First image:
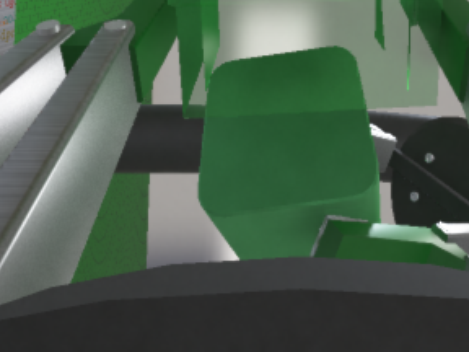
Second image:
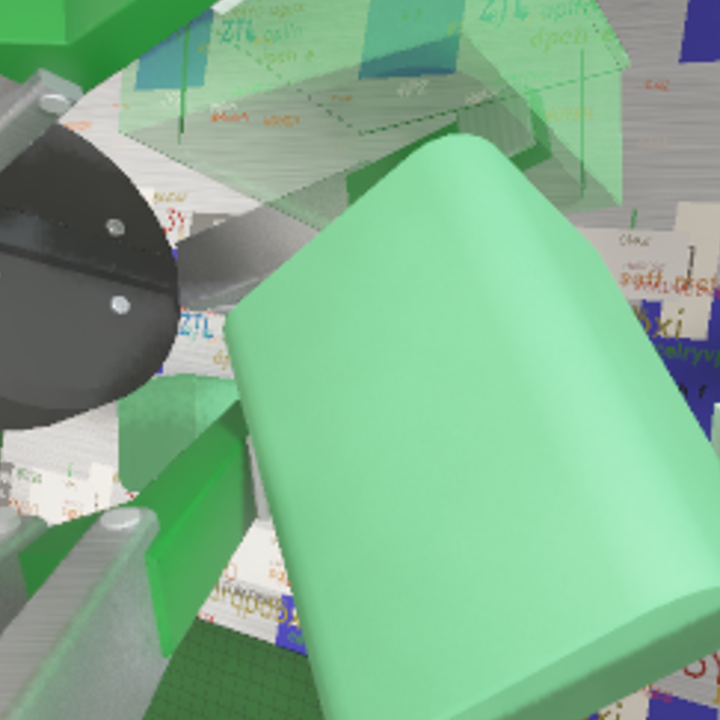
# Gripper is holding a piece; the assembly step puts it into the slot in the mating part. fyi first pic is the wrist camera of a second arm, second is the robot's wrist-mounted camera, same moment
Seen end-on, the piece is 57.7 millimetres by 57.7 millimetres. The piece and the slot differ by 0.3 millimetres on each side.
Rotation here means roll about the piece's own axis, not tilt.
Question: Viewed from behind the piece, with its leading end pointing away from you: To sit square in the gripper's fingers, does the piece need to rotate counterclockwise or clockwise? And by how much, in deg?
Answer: Clockwise, 33 deg
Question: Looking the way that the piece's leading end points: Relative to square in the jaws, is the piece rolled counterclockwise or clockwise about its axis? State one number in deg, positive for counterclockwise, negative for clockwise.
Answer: 33
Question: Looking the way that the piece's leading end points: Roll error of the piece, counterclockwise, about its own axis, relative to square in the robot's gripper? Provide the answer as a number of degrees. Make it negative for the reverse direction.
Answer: 33
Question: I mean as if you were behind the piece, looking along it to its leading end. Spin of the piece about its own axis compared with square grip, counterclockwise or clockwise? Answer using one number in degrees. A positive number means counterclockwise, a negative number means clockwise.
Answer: 33
